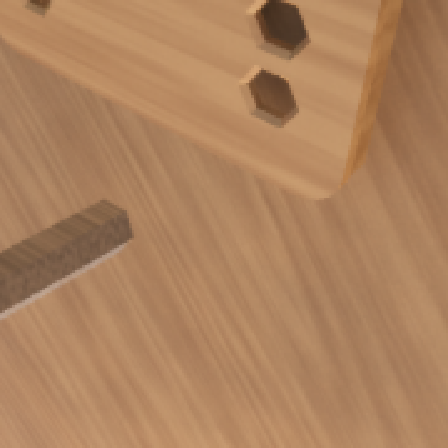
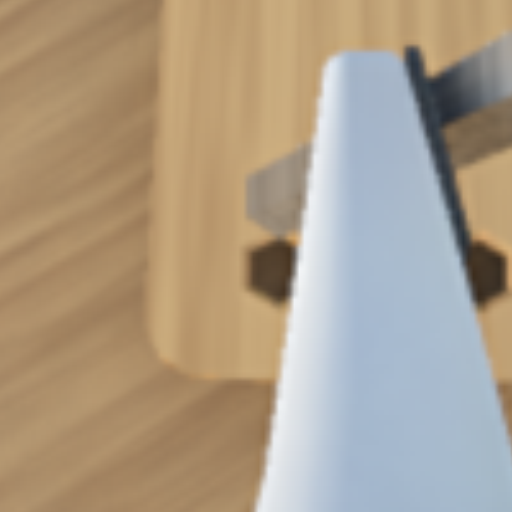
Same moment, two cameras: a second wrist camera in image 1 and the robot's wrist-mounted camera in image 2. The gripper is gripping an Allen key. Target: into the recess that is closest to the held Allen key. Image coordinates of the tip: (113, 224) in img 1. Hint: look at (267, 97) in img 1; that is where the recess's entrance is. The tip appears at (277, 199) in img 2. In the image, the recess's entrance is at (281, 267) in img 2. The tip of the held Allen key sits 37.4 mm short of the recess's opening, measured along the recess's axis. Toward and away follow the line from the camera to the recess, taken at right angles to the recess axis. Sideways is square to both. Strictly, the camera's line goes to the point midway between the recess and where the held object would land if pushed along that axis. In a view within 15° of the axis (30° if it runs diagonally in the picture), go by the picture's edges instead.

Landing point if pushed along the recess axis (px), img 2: (262, 253)
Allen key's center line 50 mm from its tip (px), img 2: (497, 96)
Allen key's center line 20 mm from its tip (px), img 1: (30, 269)
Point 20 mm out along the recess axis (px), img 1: (193, 159)
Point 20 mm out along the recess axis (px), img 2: (290, 243)

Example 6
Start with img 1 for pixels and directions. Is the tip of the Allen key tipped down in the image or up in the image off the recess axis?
Down

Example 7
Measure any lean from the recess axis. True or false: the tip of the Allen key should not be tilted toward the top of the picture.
False

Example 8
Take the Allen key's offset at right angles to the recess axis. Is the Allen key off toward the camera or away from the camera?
away from the camera
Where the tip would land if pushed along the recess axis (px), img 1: (256, 105)

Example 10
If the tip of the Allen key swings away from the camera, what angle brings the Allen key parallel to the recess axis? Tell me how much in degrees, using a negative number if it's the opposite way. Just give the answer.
-15.9

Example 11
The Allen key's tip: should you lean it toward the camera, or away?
toward

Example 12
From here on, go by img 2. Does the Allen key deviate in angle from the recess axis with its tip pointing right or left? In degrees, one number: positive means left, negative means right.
17.6

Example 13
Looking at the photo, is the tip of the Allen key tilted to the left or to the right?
To the left.
